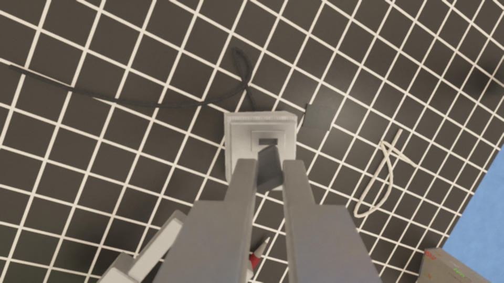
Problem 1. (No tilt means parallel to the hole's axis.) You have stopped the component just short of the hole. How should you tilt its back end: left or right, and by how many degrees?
Right, 2°
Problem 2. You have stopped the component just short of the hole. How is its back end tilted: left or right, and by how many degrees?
Left, 2°
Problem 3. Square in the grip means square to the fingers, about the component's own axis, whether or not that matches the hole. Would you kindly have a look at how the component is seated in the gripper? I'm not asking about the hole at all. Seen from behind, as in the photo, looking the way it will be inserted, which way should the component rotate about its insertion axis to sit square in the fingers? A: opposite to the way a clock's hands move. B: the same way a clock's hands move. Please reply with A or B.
B
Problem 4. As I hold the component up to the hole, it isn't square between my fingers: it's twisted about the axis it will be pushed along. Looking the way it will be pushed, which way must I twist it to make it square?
Clockwise
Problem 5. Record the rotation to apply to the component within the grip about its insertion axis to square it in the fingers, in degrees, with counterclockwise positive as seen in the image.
-29°
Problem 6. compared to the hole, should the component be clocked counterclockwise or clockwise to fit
clockwise
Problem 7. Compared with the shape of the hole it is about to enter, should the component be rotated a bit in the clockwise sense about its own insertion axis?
Yes
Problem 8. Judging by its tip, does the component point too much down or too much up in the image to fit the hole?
up
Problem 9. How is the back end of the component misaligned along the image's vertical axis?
Tilted down
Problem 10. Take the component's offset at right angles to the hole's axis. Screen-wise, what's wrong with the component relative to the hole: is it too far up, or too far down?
It's too far down on the screen.
